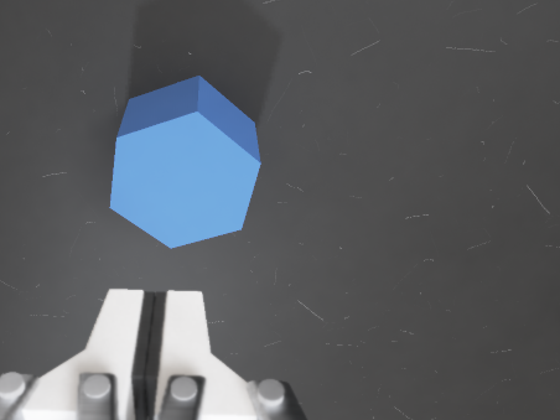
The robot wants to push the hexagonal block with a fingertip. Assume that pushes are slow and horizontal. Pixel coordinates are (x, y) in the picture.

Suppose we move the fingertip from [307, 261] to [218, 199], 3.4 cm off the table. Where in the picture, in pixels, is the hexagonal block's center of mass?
[184, 163]

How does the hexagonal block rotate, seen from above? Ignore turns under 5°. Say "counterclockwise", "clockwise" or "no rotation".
no rotation
